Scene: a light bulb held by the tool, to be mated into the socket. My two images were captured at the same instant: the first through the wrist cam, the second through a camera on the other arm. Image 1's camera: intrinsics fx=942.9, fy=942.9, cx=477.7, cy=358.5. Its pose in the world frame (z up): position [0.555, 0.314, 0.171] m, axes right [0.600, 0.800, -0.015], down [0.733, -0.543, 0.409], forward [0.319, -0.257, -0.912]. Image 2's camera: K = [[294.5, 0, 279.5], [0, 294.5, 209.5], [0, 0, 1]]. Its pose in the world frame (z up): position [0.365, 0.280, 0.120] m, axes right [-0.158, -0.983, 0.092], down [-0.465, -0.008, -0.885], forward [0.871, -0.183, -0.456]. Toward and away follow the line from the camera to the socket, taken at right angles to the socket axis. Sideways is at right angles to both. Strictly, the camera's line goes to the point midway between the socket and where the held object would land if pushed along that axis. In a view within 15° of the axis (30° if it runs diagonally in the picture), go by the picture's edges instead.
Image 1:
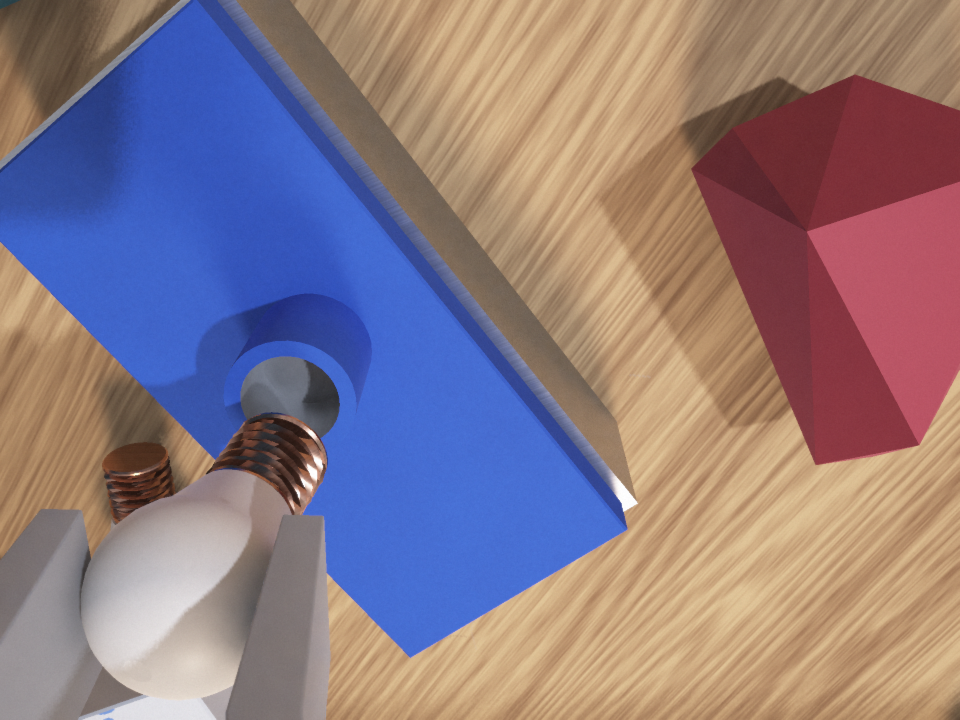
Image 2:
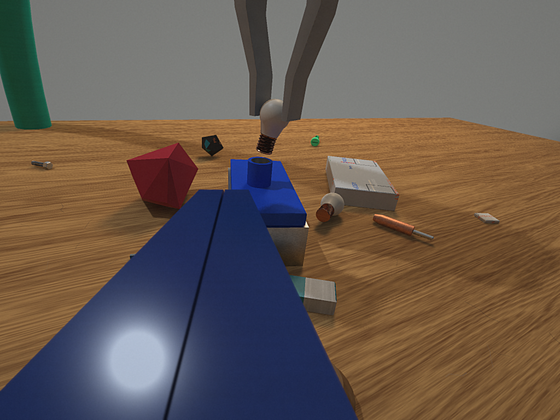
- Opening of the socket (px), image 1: (290, 401)
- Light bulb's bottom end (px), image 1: (284, 450)
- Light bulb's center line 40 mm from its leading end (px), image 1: (139, 668)
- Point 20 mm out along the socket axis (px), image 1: (259, 472)
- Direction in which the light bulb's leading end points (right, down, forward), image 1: [0.21, -0.50, 0.84]
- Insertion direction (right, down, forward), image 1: [0.01, -0.41, 0.91]
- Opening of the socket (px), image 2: (260, 160)
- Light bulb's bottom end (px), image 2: (263, 151)
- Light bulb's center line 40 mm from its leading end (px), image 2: (279, 100)
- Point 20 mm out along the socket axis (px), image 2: (262, 135)
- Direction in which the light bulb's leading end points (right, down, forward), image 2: [-0.32, 0.85, 0.43]
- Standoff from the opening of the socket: 6.5 mm
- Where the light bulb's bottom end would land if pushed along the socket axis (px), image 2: (263, 159)
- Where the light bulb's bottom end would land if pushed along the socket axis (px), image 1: (292, 428)
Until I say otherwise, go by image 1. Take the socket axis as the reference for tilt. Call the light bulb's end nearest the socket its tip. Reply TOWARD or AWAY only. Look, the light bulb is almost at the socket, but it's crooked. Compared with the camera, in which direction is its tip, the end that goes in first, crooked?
TOWARD
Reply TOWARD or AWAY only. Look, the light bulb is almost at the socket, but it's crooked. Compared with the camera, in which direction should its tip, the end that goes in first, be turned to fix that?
AWAY
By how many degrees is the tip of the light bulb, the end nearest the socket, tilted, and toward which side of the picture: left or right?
8° to the right
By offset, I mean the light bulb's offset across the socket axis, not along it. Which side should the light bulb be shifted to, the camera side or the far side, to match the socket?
The camera side, 4.1 mm.
